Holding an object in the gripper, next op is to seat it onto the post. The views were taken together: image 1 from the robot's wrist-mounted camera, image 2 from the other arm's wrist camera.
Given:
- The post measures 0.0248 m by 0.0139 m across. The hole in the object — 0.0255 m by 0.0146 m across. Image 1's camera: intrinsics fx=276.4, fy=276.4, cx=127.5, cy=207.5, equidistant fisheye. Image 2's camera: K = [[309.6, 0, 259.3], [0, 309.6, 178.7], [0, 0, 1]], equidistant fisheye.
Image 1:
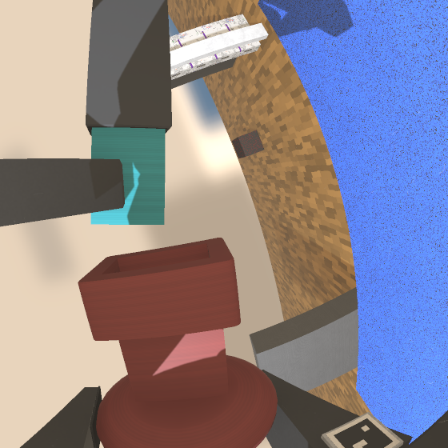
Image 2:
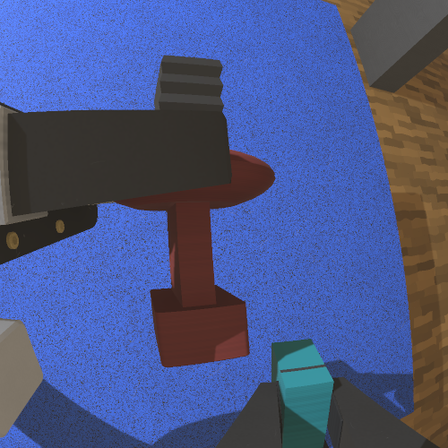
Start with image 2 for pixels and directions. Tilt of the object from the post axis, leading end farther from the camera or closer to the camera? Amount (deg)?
12° closer

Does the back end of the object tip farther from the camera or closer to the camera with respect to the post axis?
Farther

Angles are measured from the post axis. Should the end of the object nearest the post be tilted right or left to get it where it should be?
left

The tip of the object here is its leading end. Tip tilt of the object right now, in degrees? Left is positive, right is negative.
-3°

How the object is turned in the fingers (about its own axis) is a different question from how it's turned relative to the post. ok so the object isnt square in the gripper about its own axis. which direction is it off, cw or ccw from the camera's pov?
ccw

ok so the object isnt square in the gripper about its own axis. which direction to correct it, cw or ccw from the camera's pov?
cw

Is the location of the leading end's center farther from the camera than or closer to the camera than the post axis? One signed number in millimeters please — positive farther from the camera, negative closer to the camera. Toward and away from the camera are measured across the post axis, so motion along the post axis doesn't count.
4.3

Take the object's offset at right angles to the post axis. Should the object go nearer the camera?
Yes

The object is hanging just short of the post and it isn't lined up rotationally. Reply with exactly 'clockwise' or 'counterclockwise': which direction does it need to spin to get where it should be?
clockwise

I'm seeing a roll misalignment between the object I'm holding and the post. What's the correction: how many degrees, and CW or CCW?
16° CW

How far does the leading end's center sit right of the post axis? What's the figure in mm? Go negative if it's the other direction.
-32.3

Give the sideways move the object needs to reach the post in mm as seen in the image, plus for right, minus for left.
+32.3 mm

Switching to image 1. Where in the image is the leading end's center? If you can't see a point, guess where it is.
(157, 258)

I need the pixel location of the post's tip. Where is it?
(126, 222)

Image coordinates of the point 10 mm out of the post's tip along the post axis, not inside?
(126, 249)

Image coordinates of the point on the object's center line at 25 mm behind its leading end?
(173, 342)

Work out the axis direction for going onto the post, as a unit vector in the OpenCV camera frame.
[0.01, -1.00, -0.07]

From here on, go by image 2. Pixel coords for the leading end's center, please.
(195, 342)

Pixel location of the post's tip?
(299, 360)

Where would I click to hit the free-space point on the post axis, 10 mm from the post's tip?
(301, 334)

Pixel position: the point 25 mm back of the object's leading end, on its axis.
(188, 265)

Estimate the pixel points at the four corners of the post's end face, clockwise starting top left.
(271, 342), (310, 338), (333, 381), (285, 388)

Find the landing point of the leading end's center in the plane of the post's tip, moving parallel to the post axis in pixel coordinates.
(197, 355)

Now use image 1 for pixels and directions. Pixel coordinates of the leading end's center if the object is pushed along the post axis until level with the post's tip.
(158, 237)

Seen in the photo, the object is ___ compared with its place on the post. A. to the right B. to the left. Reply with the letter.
A

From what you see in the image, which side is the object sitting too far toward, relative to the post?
The right

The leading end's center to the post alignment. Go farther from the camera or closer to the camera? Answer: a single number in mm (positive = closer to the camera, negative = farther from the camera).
-31.2

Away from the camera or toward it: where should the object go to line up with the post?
Away from it
